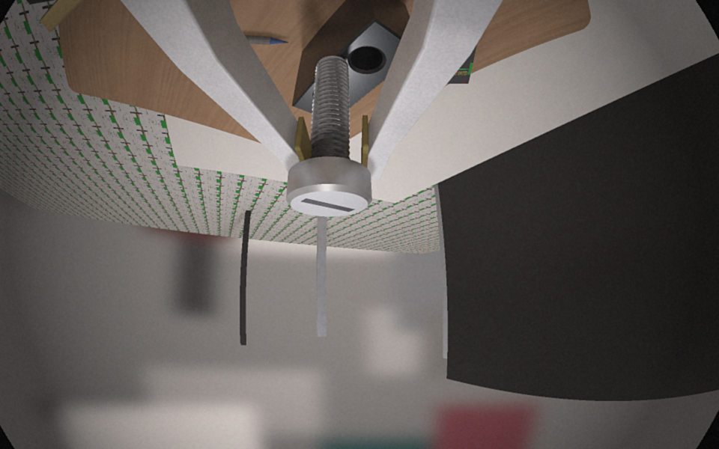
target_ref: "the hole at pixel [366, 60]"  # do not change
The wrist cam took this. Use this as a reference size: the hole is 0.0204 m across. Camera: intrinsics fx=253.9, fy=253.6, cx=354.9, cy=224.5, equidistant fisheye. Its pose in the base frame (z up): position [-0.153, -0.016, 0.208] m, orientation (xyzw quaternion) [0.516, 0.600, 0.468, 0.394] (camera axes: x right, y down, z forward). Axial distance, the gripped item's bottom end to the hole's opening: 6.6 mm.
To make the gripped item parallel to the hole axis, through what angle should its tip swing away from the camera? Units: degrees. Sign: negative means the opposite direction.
0.1
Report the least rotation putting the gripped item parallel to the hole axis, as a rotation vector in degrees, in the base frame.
[1, 0, 0]
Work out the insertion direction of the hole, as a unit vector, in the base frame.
[0.00, 0.00, -1.00]
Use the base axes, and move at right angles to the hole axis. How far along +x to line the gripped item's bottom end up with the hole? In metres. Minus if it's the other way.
-0.003
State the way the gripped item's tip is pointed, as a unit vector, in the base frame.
[0.00, -0.02, -1.00]
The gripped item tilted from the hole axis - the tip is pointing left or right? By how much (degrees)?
0.9° left
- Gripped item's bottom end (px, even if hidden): [332, 66]
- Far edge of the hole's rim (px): [366, 72]
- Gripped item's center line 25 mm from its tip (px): [331, 94]
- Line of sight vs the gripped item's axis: 39.8°
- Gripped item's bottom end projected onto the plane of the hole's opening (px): [333, 60]
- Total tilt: 0.9°
